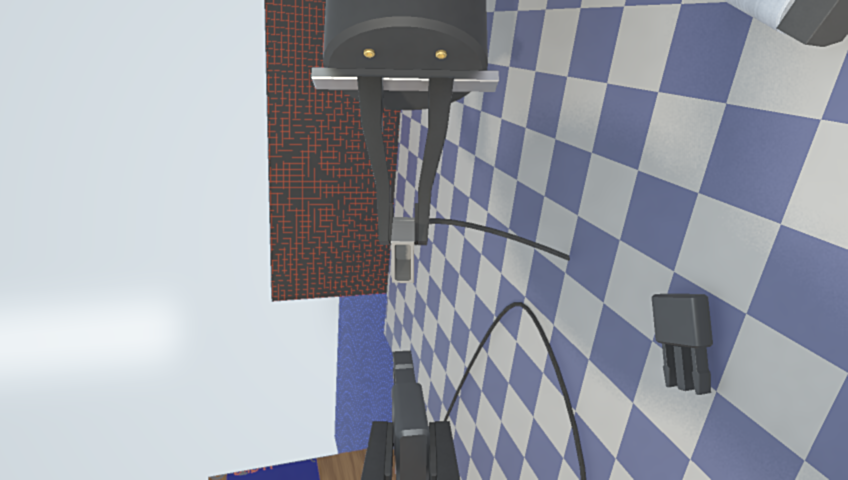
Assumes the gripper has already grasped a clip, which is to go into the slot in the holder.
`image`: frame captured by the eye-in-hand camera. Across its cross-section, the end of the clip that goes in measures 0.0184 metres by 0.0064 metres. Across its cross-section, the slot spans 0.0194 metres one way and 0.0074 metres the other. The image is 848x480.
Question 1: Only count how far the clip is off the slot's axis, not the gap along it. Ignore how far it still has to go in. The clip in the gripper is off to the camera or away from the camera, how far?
Away from the camera, 5.9 mm.
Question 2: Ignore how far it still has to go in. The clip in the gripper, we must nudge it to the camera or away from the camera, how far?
To the camera, 5.9 mm.
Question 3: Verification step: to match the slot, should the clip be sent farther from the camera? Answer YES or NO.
NO
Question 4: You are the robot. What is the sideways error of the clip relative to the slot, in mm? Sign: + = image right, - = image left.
+1.3 mm
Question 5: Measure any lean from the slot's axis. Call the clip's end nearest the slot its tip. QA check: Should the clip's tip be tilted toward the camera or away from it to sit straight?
The tip should be tilted 5° toward the camera.
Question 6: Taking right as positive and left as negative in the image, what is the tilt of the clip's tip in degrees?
-6°
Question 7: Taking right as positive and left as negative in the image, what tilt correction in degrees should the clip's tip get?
6°
